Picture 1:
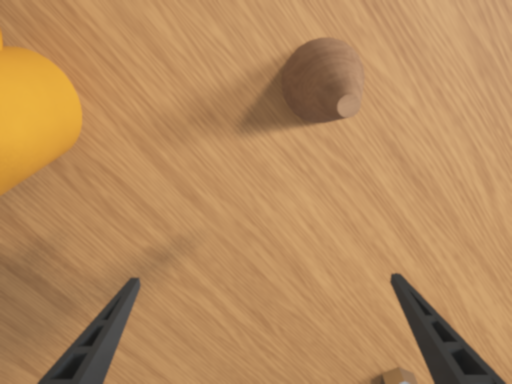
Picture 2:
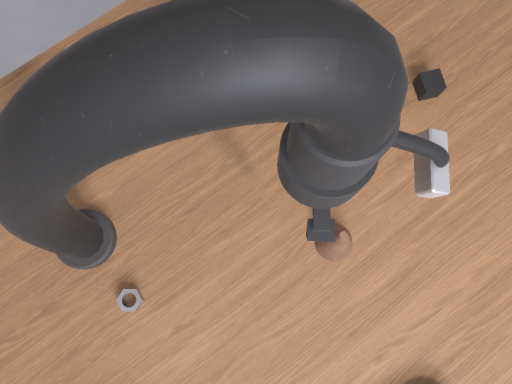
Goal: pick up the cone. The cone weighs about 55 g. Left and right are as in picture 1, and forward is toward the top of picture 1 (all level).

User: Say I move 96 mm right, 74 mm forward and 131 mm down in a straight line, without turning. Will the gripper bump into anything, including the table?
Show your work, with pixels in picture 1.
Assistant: Path of the gripper's tip: (264, 279) to (412, 57)
Height above the table: 148 mm to 17 mm
After 142 mm, a finger hits the cone at (306, 93).
Answer: Yes
